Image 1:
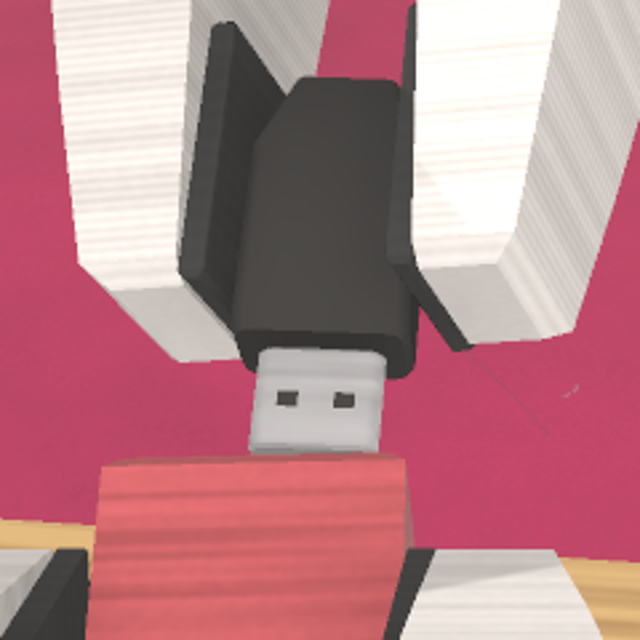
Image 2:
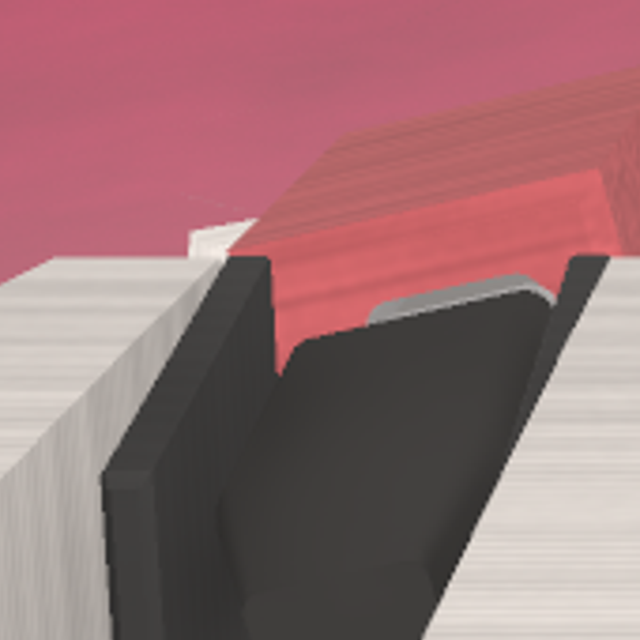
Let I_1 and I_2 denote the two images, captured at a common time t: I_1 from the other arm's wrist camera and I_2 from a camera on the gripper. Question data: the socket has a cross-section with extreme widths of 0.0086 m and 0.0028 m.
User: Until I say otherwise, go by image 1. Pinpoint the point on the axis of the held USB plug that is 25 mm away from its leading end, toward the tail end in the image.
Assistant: (348, 116)
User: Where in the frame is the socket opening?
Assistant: (283, 497)
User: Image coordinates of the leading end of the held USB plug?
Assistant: (312, 455)
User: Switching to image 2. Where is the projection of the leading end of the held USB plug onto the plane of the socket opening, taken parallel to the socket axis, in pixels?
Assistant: (487, 297)
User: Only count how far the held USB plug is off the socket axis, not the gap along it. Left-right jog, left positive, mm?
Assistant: 1.5 mm
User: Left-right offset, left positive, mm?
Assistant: -1.5 mm
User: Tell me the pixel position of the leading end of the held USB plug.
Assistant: (469, 322)
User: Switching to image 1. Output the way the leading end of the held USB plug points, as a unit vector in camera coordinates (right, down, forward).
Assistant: [-0.02, 0.88, -0.47]
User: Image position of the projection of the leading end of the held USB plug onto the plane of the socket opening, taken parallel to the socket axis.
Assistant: (311, 501)
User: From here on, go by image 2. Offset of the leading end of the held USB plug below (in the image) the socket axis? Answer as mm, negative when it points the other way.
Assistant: -1.0
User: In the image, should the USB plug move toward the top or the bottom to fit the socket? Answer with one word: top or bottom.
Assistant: bottom
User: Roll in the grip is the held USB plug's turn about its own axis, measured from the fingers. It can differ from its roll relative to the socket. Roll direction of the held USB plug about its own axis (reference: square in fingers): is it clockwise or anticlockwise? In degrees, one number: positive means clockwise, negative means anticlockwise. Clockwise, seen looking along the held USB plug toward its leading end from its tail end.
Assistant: -14
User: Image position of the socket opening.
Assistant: (456, 316)
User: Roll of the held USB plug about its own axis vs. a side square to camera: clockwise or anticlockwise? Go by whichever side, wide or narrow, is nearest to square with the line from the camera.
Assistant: anticlockwise
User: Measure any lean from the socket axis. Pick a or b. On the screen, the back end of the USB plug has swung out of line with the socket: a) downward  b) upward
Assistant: a
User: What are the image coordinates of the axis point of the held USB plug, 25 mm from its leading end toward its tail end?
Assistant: (358, 611)
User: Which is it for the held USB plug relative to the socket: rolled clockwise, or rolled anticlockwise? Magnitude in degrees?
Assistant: clockwise, 1 deg
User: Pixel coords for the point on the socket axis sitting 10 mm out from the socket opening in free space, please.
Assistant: (394, 399)
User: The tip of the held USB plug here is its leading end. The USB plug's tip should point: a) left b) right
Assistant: b
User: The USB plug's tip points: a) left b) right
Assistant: a
